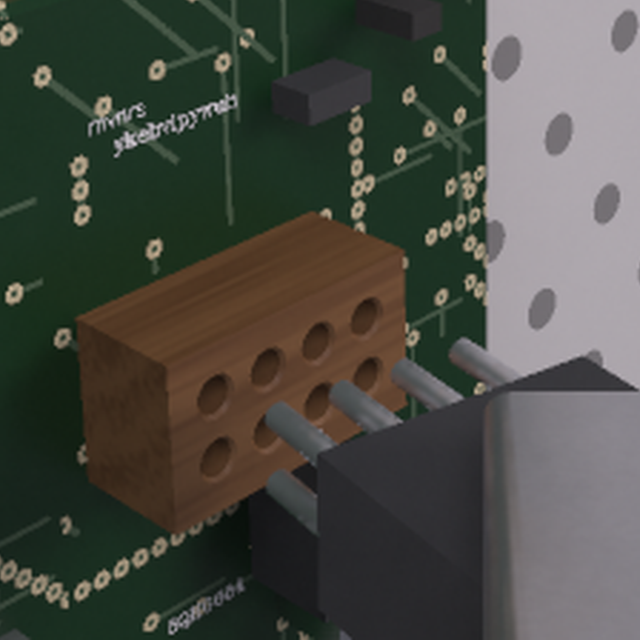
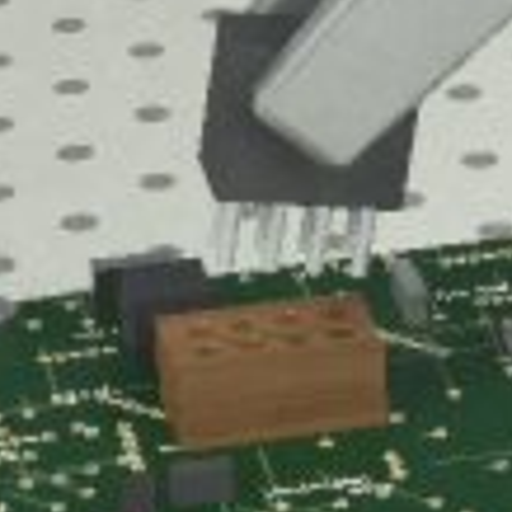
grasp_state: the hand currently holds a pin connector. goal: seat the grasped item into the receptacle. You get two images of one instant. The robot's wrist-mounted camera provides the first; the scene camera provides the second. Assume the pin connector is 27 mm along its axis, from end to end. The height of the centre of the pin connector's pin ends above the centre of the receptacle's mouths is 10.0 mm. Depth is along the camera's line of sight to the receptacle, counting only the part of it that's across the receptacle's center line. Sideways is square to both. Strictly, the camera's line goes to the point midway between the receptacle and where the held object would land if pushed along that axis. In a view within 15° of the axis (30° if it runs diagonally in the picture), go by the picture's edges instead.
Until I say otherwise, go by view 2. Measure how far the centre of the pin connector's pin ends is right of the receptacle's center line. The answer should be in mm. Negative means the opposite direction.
+2.5

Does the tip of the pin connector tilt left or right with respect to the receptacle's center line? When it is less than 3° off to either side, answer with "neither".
left

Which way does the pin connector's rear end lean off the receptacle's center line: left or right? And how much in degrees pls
11° right

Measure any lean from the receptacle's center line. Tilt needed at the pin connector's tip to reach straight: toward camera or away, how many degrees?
Away, 2°

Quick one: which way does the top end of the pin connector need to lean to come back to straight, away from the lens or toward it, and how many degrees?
Toward the lens, 2°

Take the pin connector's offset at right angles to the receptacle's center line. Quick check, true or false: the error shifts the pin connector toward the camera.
True

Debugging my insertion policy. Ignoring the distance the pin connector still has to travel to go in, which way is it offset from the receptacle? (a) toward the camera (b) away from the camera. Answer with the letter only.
a
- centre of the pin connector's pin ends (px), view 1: (371, 415)
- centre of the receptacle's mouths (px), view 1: (294, 387)
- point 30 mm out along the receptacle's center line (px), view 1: (625, 558)
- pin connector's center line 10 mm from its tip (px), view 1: (461, 482)
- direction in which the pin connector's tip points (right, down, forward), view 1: [-0.55, -0.25, 0.80]
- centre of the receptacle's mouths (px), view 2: (268, 330)
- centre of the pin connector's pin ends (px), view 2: (287, 259)
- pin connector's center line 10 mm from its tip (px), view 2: (300, 178)
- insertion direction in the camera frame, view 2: [0.04, 0.92, 0.38]
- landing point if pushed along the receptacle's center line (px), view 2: (291, 339)
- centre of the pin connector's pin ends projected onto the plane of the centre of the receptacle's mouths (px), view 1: (272, 364)

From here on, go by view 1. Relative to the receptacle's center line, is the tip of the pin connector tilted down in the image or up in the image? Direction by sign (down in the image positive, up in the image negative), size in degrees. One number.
-7

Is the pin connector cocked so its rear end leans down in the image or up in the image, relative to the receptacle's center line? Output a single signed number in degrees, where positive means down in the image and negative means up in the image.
+7

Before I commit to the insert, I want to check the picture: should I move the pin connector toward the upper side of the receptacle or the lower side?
Move it toward the lower side in the picture.

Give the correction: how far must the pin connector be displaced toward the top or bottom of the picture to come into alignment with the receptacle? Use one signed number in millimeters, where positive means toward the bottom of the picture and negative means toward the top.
+0.7 mm
